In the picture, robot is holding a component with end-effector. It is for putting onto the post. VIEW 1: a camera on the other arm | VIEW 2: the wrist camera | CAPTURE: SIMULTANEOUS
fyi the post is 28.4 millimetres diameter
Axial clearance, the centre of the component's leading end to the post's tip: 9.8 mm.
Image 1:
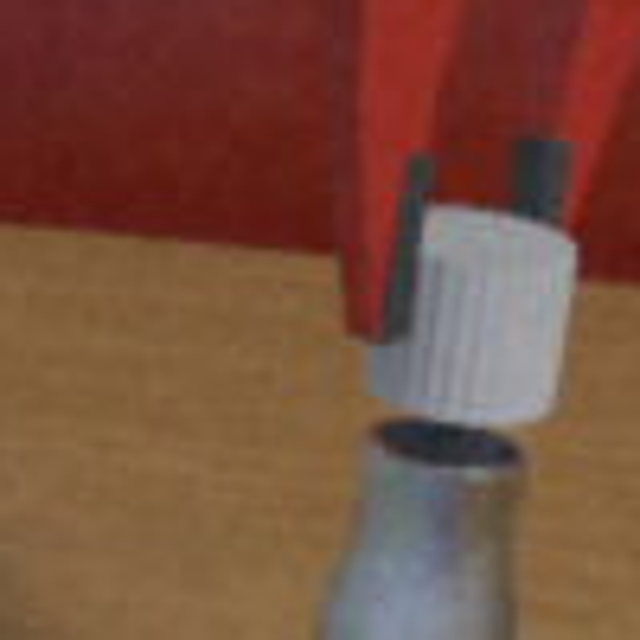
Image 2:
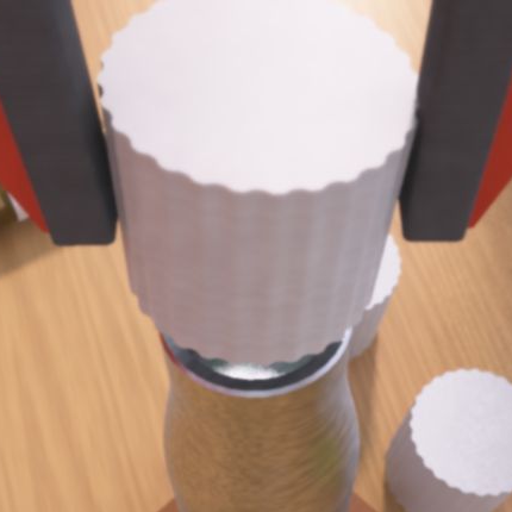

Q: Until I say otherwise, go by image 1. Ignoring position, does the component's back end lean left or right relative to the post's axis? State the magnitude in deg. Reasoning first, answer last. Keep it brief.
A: Leading end at [457, 388]
20 mm back along its center line: [472, 277]
If it were straight, that would be at [474, 275]
The difference has a component of 1.7 px left
At about 5.99 px/mm, that's 1.7 / 5.99 = 0.3 mm
Its back end leans asin(0.3 / 20) = 1° that way, so its leading end points right
Answer: Left, 1 deg

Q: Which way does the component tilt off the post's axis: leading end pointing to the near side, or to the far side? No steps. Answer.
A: Far side
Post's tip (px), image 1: [448, 442]
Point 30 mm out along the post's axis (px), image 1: [474, 274]
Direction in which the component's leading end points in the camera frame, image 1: [-0.12, 0.94, 0.33]
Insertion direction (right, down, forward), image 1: [-0.14, 0.96, 0.26]
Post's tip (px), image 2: [255, 311]
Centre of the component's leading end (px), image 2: [252, 264]
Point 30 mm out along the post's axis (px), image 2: [246, 139]
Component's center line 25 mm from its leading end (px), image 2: [261, 96]
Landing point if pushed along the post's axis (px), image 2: [255, 310]
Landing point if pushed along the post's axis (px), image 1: [448, 442]

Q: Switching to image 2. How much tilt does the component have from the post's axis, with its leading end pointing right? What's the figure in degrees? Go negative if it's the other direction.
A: -4

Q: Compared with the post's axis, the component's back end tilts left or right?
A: Right
